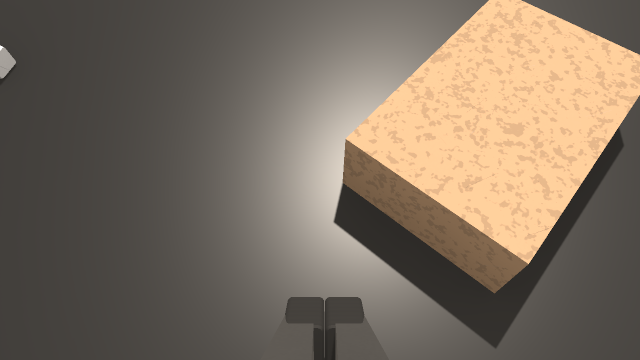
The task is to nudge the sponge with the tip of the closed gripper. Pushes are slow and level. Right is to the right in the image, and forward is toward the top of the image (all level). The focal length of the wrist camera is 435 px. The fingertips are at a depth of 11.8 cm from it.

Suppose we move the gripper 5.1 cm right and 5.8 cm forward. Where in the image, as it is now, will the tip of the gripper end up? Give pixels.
(473, 152)

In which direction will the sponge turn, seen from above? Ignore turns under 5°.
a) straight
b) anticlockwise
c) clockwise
a
